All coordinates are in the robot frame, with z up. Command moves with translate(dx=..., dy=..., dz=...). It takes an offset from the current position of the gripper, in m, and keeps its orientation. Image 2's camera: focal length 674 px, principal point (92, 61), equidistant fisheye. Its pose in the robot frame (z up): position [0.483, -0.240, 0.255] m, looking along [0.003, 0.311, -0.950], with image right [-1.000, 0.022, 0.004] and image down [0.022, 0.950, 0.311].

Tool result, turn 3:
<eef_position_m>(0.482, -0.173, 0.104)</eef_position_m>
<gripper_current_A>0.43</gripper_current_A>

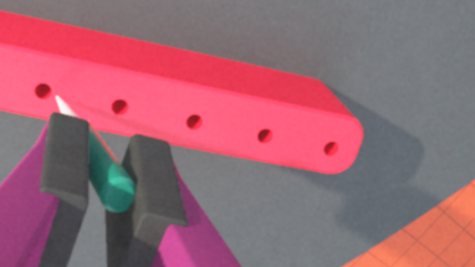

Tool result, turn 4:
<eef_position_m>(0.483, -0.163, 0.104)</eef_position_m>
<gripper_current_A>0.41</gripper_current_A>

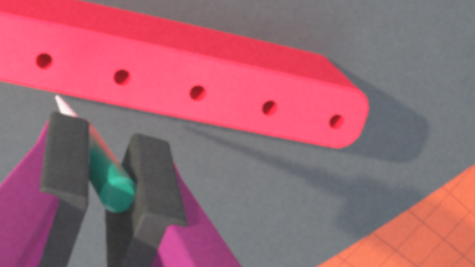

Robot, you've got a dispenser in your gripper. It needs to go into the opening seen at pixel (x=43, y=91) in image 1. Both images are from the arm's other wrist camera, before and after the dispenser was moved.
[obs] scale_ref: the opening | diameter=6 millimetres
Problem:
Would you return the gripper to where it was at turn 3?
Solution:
translate(dx=-0.001, dy=-0.010, dz=0.000)

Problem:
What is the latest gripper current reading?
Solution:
0.41 A
